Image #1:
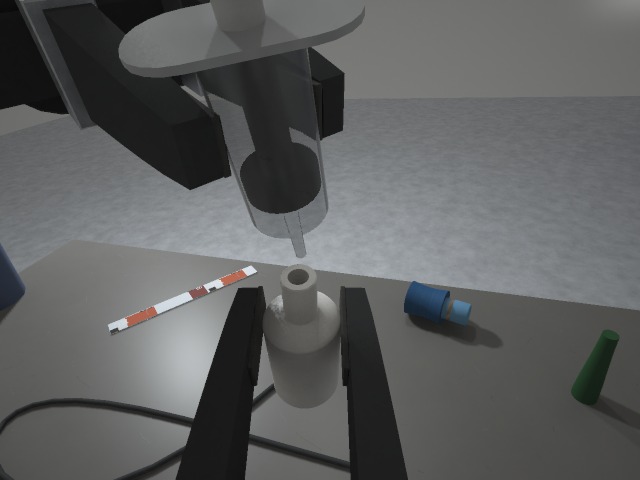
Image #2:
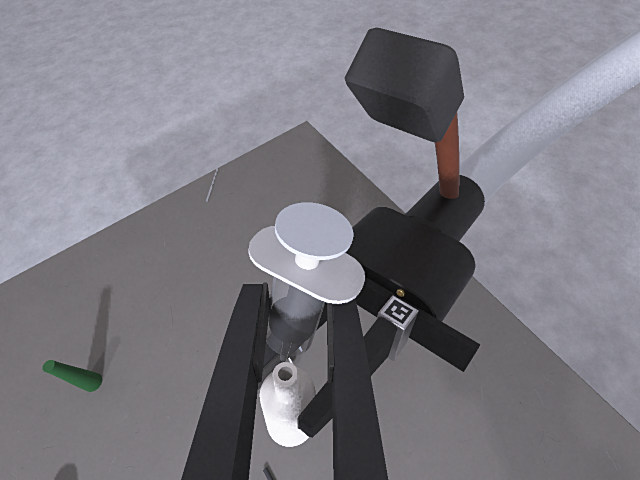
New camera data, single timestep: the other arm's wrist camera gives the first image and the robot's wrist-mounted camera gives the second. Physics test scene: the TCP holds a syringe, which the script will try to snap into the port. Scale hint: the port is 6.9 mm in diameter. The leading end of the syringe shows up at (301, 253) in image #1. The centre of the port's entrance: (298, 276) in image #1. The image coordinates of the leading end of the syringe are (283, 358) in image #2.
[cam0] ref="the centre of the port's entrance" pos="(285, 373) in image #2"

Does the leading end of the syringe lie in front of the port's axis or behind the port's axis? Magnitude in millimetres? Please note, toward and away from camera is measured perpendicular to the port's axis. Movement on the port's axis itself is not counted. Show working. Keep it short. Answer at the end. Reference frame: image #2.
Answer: Image #2: tip at (283, 358), port at (285, 373)
Image #1: tip at (301, 253), port at (298, 276)
Let g be the gap along the axis, d the offset away from image #2's camera, and s the offset to the right in image #2
s ≈ 0.0 mm
In image #2 it looks 6.6 mm out along the axis: 0.41 g + 0.91 d = 6.6
In image #1 it looks 6.7 mm out along the axis: 0.67 g - 0.55 d - 0.5 s = 6.7
Solving: g = 11.6 mm, d = 2.0 mm
Answer: 2.0 mm behind

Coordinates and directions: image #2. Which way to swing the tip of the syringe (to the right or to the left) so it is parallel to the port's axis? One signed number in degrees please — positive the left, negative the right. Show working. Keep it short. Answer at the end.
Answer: Tip at (283, 358)
50 mm back along its center line: (299, 289)
If it were straight, that would be at (275, 294)
The difference has a component of 24.8 px to the right
At about 2.78 px/mm, that's 24.8 / 2.78 = 8.9 mm
Its back end leans asin(8.9 / 50) = 10° that way, so its tip points to the left
Answer: -10

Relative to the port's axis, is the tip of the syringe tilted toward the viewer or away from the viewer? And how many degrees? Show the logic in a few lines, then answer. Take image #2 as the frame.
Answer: Tip at (283, 358)
50 mm back along its center line: (299, 289)
If it were straight, that would be at (275, 294)
The difference has a component of 3.1 px away from the viewer
At about 2.27 px/mm, that's 3.1 / 2.27 = 1.4 mm
Its back end leans asin(1.4 / 50) = 2° that way, so its tip points toward the viewer
Answer: 2° toward
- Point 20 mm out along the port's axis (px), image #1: (294, 230)
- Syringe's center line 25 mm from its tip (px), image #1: (286, 194)
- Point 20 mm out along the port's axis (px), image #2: (282, 353)
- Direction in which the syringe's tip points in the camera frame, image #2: [-0.19, 0.71, 0.68]
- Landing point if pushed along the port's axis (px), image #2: (284, 369)
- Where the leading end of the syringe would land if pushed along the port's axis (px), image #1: (302, 279)
